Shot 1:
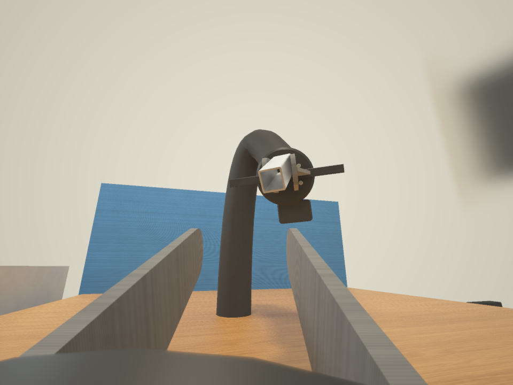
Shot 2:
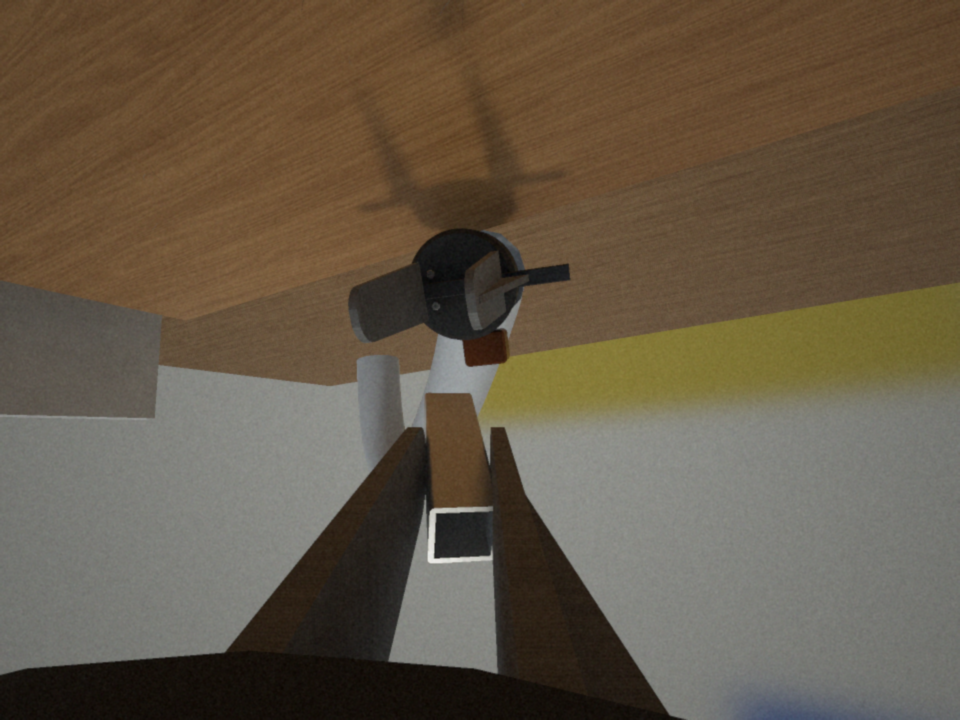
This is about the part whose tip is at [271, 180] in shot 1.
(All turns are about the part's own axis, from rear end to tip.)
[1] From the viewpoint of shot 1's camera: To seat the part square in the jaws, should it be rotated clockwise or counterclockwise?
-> Clockwise

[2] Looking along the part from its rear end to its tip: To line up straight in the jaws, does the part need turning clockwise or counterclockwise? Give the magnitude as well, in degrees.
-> Counterclockwise, 4 degrees
